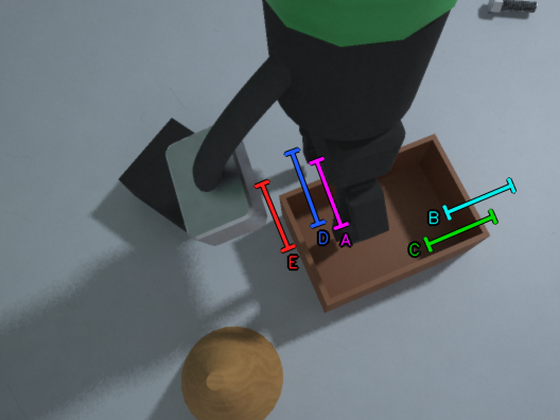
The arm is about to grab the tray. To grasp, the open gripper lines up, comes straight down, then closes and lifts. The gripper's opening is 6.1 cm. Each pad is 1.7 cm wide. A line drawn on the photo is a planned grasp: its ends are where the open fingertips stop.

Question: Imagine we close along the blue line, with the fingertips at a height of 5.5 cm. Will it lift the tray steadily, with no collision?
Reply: No
